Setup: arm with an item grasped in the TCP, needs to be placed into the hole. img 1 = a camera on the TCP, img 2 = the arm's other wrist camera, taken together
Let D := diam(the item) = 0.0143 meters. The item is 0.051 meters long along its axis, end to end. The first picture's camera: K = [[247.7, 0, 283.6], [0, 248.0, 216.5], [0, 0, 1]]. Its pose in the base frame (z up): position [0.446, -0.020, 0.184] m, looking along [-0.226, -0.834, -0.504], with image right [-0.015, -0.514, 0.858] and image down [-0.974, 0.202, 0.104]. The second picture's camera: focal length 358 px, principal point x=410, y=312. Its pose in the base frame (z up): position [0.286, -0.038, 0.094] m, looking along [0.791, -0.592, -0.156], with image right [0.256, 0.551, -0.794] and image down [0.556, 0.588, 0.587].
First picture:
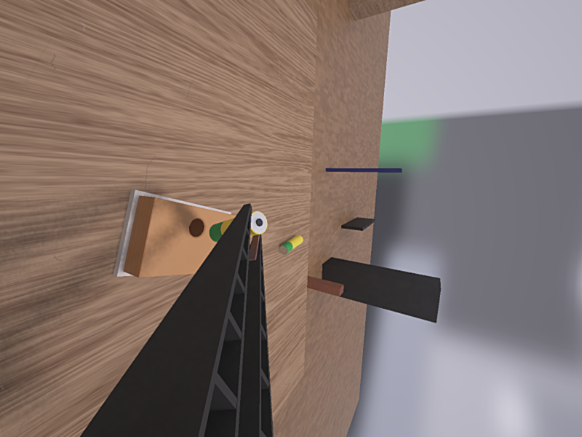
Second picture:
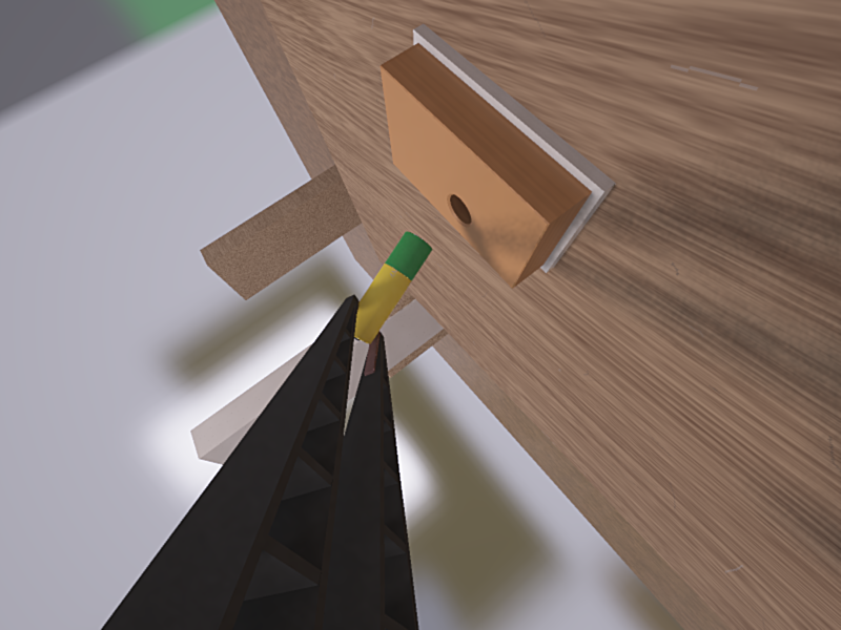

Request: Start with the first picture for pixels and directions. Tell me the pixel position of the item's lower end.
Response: x=217, y=233
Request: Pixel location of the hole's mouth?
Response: x=197, y=227
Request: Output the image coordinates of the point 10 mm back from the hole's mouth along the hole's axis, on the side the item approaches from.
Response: x=206, y=229
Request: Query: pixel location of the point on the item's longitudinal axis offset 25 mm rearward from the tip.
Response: x=236, y=228
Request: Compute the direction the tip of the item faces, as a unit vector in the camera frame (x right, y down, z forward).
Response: [-0.69, 0.17, 0.70]
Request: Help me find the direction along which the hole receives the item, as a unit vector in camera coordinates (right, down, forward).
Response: [-0.86, -0.10, 0.50]
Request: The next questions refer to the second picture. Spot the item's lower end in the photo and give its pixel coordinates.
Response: x=419, y=240
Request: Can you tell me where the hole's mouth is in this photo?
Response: x=459, y=210
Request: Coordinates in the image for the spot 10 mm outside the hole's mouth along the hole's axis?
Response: x=441, y=222
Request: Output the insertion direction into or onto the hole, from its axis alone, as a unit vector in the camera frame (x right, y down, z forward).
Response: [0.79, -0.59, 0.16]
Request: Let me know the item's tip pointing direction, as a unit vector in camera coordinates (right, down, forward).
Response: [0.55, -0.84, 0.01]
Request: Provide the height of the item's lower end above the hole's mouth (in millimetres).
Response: 24
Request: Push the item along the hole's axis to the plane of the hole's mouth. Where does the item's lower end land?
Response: x=460, y=211
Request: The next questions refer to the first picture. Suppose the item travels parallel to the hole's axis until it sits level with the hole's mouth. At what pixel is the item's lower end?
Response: x=196, y=229
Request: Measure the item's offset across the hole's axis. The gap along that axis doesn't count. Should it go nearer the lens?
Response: No
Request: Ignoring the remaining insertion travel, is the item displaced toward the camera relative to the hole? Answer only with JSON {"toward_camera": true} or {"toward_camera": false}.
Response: {"toward_camera": true}
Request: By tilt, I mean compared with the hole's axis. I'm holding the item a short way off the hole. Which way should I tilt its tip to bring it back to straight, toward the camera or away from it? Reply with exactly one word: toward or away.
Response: toward
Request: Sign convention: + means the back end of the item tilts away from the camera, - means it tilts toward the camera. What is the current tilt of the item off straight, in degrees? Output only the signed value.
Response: -18
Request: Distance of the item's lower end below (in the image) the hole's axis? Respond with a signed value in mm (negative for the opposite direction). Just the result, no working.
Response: +1
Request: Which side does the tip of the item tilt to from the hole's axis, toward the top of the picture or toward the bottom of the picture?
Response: down
